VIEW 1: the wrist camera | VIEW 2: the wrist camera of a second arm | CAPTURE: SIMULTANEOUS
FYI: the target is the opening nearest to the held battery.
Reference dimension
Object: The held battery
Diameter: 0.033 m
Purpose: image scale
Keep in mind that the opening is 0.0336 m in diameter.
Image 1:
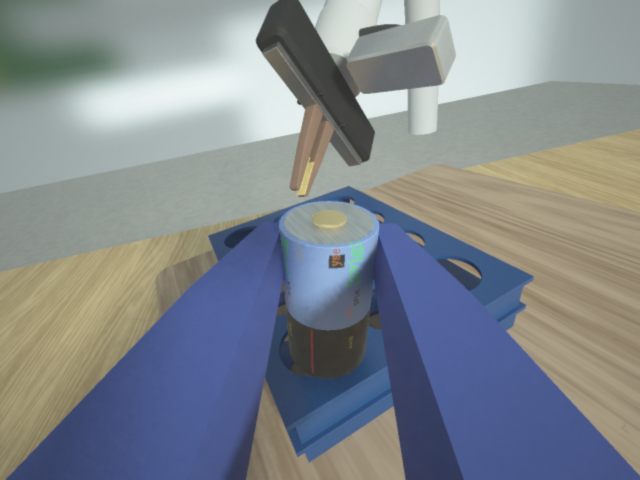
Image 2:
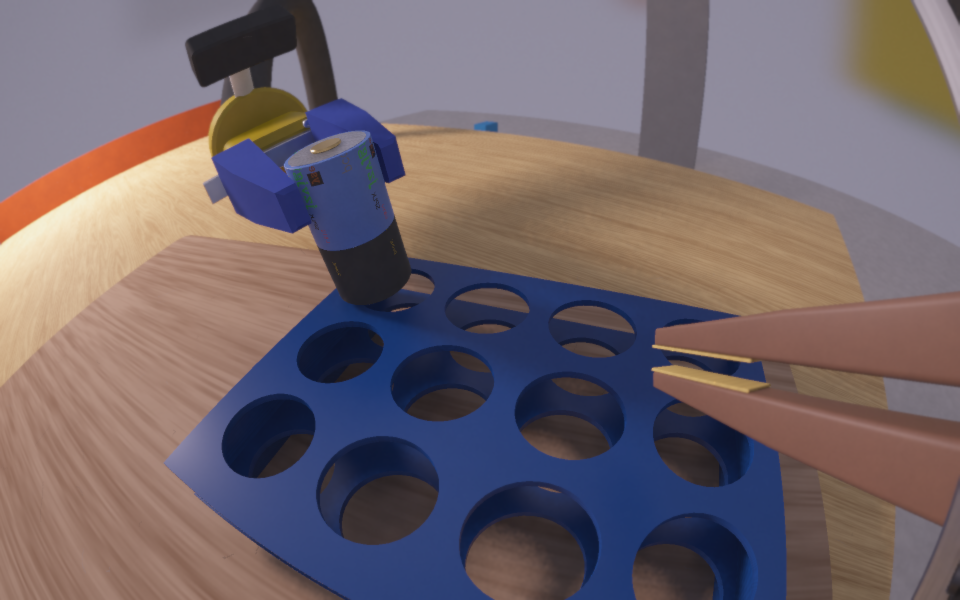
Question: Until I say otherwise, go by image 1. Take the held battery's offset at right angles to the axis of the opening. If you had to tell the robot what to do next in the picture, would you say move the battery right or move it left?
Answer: I'd say move it left.
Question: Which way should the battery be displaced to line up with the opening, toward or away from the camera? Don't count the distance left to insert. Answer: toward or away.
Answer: away
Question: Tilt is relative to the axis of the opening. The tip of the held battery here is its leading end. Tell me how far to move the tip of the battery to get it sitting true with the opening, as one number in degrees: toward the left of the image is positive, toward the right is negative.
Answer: -8.6°
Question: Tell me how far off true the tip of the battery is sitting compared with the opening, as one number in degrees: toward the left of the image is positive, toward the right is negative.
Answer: 8.6°
